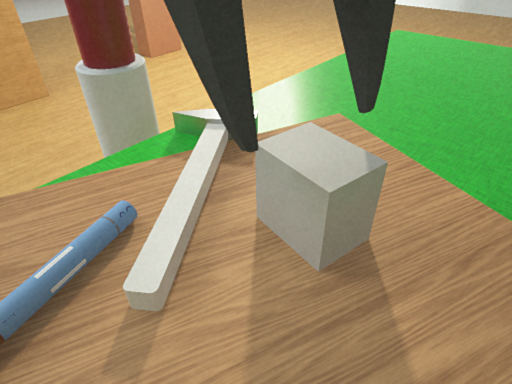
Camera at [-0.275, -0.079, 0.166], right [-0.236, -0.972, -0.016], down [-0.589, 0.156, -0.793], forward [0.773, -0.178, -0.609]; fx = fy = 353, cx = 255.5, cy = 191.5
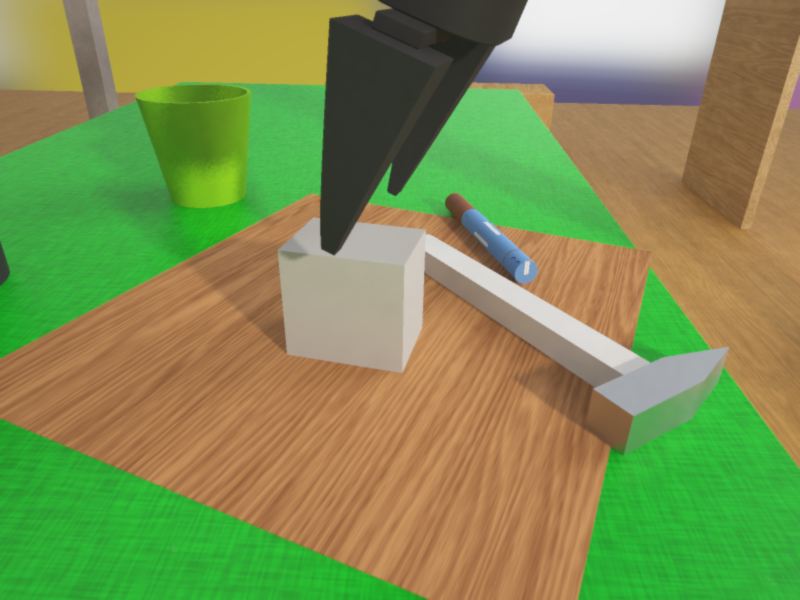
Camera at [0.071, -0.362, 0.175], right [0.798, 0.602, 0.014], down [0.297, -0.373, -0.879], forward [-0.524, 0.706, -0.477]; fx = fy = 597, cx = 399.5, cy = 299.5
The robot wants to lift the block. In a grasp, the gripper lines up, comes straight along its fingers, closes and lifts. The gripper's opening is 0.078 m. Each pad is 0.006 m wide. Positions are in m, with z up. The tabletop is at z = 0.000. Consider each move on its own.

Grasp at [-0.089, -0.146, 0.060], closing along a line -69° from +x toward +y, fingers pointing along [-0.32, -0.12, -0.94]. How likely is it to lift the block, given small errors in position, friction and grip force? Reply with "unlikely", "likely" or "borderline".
borderline

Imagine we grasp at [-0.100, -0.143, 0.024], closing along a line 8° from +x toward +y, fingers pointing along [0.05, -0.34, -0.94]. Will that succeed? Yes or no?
No

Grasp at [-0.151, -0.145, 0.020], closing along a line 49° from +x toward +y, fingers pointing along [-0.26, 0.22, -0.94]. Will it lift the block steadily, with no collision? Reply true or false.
false

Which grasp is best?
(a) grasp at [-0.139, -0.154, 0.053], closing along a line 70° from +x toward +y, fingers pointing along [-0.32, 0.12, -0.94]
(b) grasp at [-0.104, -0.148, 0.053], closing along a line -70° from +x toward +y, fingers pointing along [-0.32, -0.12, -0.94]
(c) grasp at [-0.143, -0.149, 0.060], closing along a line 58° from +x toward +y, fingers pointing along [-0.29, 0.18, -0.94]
(b)

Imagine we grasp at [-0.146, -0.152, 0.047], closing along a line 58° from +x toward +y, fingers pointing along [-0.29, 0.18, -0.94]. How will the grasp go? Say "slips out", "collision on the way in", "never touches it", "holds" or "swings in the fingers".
slips out

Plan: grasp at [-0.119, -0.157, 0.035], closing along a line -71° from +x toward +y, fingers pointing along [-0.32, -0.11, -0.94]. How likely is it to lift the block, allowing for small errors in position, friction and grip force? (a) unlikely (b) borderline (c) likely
c

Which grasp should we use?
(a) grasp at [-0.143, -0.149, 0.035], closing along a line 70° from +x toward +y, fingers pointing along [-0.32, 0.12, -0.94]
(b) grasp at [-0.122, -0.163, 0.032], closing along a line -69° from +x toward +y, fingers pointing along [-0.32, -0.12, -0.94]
(b)

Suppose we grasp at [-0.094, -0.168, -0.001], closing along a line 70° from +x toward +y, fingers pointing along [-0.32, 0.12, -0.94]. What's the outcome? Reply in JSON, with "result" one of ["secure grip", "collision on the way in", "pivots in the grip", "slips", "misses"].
{"result": "collision on the way in"}
